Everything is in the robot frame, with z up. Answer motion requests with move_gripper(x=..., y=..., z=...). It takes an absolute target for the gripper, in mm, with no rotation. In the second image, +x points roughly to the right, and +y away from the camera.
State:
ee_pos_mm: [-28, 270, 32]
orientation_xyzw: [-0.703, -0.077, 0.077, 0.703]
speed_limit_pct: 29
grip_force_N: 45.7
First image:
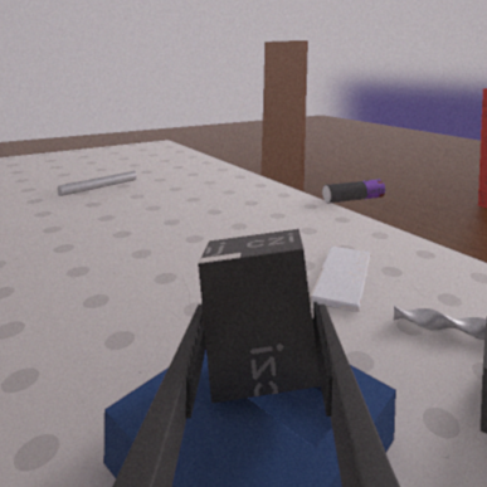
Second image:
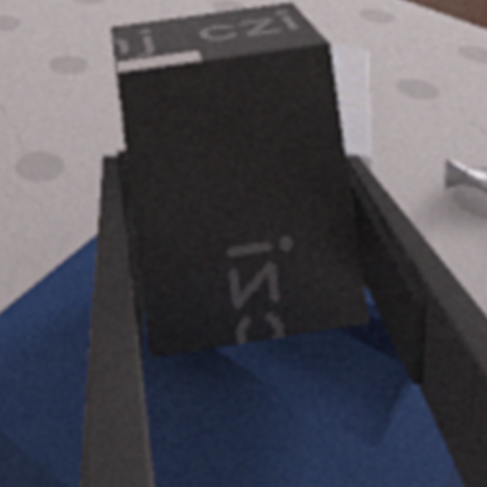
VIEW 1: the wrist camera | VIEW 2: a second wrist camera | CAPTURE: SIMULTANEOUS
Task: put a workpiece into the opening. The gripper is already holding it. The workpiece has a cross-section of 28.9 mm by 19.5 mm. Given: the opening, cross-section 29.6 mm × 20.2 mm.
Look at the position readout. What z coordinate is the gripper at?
32

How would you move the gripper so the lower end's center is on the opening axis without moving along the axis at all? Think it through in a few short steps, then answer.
Now at [-28, 270, 32]
Move by [7, 1, 0]
x: -28 + 7 = -21
y: 270 + 1 = 271
z: 32 + 0 = 32
Answer: move_gripper(x=-21, y=271, z=32)

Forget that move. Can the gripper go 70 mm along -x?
move_gripper(x=-98, y=270, z=32)

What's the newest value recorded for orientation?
[-0.703, -0.077, 0.077, 0.703]
